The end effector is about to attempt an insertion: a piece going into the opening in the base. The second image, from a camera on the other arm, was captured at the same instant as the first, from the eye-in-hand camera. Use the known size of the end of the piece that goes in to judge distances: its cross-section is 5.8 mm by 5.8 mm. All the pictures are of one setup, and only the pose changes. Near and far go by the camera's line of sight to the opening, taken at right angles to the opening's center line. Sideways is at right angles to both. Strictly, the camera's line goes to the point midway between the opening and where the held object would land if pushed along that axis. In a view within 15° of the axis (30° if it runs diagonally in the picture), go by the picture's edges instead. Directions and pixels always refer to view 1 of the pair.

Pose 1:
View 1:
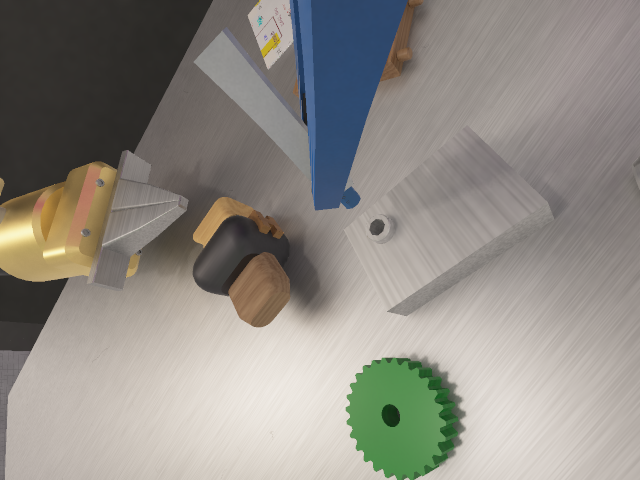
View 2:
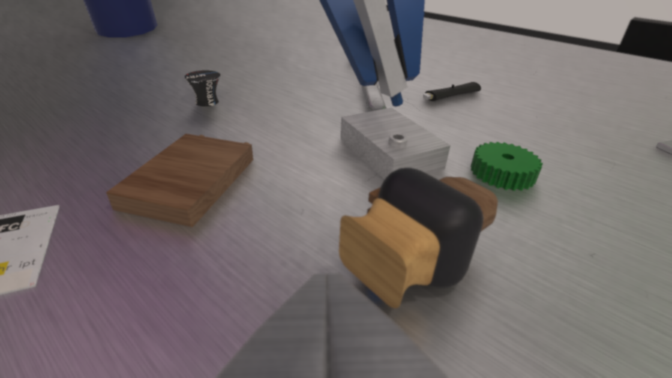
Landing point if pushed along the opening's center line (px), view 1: (381, 219)
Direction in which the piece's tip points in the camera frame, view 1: [0.63, 0.58, 0.52]

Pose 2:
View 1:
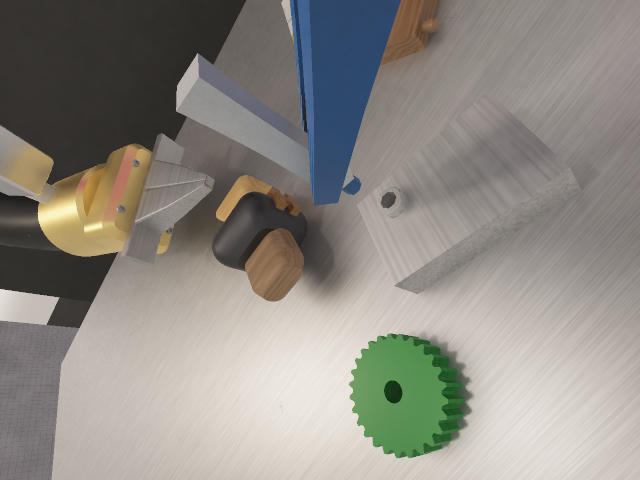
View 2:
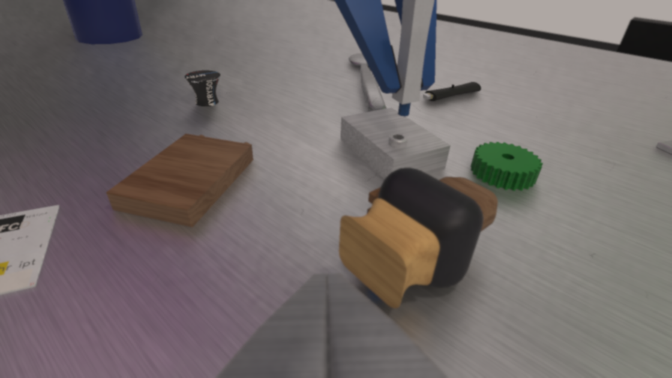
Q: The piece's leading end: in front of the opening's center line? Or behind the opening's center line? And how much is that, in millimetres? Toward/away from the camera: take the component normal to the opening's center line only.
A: Behind, 2 mm
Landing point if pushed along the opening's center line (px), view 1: (380, 202)
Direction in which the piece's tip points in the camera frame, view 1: [0.69, 0.29, 0.66]
